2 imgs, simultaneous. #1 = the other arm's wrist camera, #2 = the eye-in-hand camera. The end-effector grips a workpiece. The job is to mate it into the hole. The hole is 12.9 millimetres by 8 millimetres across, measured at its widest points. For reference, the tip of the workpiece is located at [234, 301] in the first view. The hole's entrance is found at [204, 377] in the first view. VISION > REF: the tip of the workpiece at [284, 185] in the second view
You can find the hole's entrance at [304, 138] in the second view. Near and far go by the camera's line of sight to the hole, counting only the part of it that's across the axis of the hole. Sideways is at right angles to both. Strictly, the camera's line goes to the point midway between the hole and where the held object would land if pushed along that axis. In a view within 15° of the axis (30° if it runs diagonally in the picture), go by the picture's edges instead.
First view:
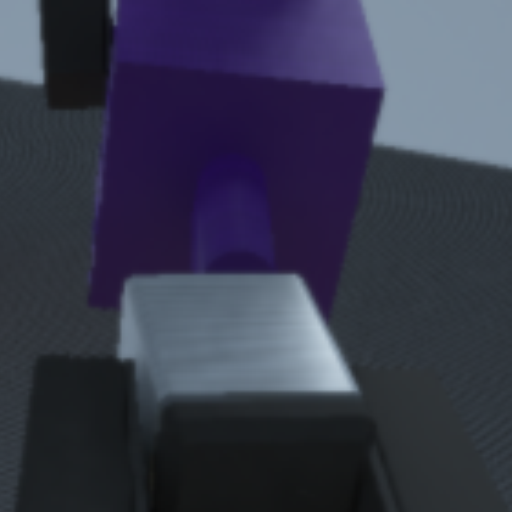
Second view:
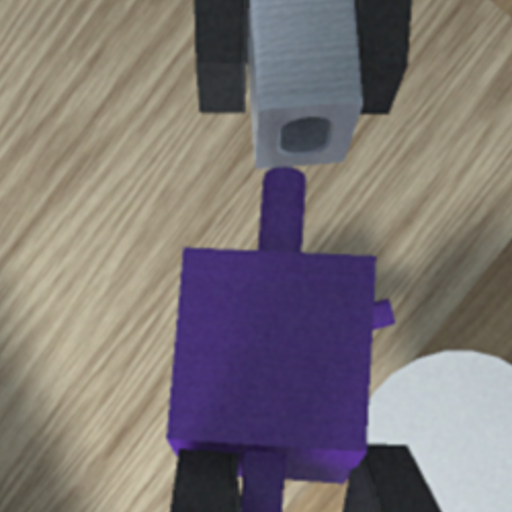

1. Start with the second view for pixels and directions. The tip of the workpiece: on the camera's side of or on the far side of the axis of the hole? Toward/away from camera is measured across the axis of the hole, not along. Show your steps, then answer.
The second view: tip at [284, 185], hole at [304, 138]
The first view: tip at [234, 301], hole at [204, 377]
Let g be the gap along the axis, d the offset away from the second view's camera, and s the offset to the right in the second view
s ≈ -3.9 mm
In the second view it looks 6.6 mm out along the axis: 0.9 g + 0.43 d + 0.01 s = 6.6
In the first view it looks 6.0 mm out along the axis: 0.55 g - 0.74 d + 0.39 s = 6.0
Solving: g = 9.0 mm, d = -3.5 mm
=> camera's side

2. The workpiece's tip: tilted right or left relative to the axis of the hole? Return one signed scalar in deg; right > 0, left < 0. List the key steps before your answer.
Tip at [284, 185]
50 mm back along its center line: [262, 490]
If it were straight, that would be at [307, 493]
The difference has a component of 42.5 px left
At about 6.47 px/mm, that's 42.5 / 6.47 = 6.6 mm
Its rear end leans asin(6.6 / 50) = 8° that way, so its tip points right
=> 8

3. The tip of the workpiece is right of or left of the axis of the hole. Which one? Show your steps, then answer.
Tip at [284, 185], hole at [304, 138]
Gap along the axis ≈ 9.0 mm
Pushed straight in, it lands at [280, 131]
Its miss has a component of 24.1 px left
Scale that way ≈ 6.16 px/mm
Offset = 24.1 / 6.16 = 3.9 mm
=> left

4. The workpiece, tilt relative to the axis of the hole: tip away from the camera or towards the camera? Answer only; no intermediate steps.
away

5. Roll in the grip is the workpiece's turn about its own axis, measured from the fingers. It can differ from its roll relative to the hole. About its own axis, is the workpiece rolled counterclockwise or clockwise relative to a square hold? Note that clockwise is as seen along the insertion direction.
counterclockwise
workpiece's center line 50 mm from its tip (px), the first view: [218, 73]
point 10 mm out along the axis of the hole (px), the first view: [185, 323]
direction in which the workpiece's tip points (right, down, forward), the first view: [-0.05, 0.62, -0.78]
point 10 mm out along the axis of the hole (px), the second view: [309, 196]
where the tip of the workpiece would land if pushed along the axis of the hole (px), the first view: [254, 348]
